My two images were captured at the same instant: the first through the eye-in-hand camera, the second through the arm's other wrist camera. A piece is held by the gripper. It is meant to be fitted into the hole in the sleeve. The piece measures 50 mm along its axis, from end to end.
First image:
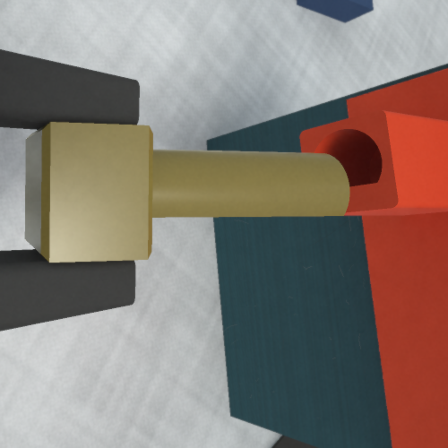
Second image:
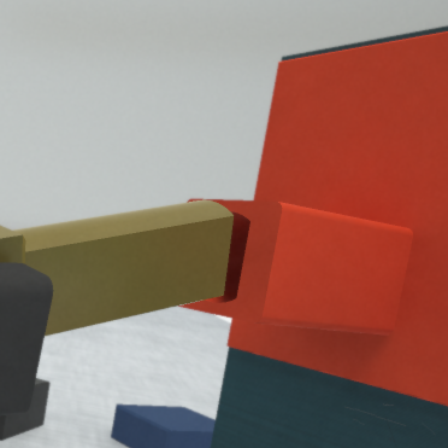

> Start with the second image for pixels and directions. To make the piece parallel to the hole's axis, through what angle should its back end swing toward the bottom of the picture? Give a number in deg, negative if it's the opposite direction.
-15
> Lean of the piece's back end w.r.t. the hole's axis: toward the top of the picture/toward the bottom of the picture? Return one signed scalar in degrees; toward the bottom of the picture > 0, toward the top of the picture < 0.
+15
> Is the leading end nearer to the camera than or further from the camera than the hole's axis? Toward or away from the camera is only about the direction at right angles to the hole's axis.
Nearer
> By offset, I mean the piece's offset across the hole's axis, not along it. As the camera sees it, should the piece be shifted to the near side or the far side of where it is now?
the far side
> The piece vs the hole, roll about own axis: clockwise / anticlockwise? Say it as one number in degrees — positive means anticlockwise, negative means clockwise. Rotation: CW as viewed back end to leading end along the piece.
-9
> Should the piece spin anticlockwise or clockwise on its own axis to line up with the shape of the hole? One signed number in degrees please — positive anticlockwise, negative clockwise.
+9
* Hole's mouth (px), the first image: [344, 165]
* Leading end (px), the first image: [322, 191]
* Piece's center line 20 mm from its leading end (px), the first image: [215, 191]
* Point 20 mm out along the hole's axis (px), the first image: [266, 160]
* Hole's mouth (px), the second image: [220, 257]
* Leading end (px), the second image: [208, 248]
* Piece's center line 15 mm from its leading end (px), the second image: [118, 265]
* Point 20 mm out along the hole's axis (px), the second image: [114, 241]
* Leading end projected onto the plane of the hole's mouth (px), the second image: [251, 254]
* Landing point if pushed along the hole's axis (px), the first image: [352, 192]
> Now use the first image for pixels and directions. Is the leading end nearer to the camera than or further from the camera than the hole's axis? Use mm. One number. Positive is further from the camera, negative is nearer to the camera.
-2
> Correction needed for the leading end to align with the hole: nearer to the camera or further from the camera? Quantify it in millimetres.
Further, 2 mm
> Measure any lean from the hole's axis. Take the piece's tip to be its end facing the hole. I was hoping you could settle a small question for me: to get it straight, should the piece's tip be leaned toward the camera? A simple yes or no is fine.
No
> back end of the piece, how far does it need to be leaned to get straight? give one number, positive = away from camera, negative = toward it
-15°
